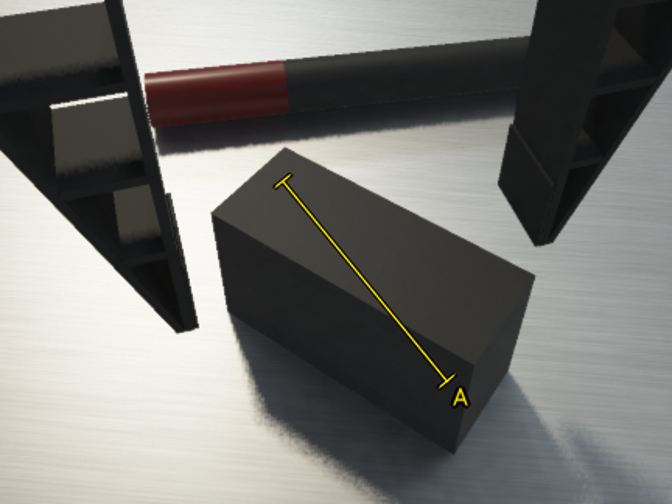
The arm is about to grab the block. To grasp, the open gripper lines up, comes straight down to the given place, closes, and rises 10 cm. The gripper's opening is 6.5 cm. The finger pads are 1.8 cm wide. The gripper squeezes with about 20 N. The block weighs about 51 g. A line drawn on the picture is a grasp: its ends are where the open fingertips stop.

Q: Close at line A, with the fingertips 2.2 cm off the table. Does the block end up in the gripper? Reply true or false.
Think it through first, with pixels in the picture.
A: Open fingertips: (282, 181) and (446, 381)
Way in: a finger hits the block at (492, 324).
Answer: false
